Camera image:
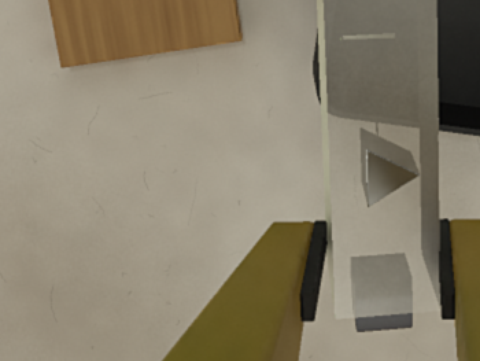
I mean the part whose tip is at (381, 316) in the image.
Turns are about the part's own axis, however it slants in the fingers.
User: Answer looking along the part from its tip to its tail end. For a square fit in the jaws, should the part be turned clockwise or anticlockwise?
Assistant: Anticlockwise
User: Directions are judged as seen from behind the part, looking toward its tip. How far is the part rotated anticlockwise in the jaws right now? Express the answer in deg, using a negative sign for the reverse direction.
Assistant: +8
